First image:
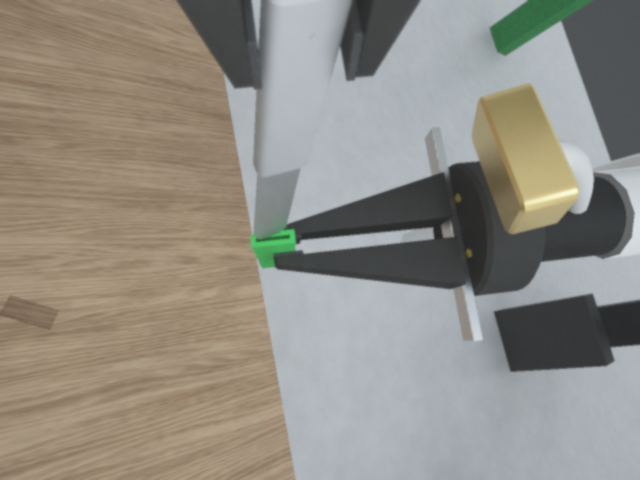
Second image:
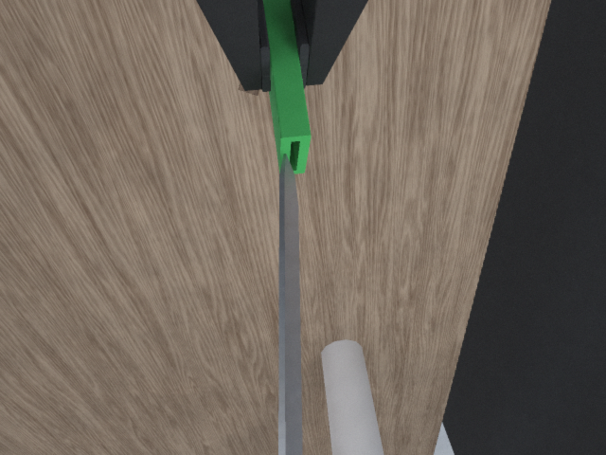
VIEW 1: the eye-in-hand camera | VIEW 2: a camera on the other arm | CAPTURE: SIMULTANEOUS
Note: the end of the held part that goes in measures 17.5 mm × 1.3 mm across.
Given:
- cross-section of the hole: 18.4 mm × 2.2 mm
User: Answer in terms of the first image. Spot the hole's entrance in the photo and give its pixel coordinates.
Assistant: (272, 238)
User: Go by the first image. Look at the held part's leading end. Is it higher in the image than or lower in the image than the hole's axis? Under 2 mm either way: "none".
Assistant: none
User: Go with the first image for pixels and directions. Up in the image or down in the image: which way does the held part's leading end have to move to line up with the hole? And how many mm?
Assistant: Down, 1.0 mm
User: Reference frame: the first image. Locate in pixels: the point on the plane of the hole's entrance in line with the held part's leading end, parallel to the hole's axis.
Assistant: (269, 236)
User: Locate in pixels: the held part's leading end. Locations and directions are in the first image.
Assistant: (269, 236)
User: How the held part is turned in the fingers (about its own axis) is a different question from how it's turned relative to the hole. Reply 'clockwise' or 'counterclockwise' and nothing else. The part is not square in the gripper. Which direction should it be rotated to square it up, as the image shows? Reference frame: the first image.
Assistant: clockwise
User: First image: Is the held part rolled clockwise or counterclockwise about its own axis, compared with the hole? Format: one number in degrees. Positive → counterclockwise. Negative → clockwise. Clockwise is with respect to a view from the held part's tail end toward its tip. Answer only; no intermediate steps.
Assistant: 13
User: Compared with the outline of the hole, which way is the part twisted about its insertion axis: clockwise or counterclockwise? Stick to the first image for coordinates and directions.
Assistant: It's twisted counterclockwise.
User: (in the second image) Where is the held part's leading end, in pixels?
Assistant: (289, 164)
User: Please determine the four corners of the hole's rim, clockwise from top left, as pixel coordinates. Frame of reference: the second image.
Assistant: (291, 141), (300, 140), (296, 170), (288, 171)
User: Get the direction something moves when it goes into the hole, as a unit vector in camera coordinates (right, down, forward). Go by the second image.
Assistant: [-0.14, -0.96, 0.25]
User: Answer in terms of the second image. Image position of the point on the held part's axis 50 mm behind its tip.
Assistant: (290, 362)
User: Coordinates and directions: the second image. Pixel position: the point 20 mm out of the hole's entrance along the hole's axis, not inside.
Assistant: (304, 230)
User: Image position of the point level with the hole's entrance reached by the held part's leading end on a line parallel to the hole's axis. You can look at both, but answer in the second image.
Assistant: (288, 160)
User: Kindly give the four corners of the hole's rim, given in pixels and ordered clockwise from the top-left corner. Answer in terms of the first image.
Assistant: (255, 238), (289, 234), (290, 238), (255, 242)
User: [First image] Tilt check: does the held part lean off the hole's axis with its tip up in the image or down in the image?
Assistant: Down
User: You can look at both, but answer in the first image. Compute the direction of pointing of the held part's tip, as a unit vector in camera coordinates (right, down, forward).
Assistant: [-0.16, 0.35, 0.92]
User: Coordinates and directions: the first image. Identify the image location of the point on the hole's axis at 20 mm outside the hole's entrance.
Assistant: (270, 229)
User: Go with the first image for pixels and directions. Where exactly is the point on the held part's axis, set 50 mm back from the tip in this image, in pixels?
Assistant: (275, 193)
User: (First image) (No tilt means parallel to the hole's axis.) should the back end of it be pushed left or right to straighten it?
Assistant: left
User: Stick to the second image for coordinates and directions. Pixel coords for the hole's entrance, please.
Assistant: (294, 157)
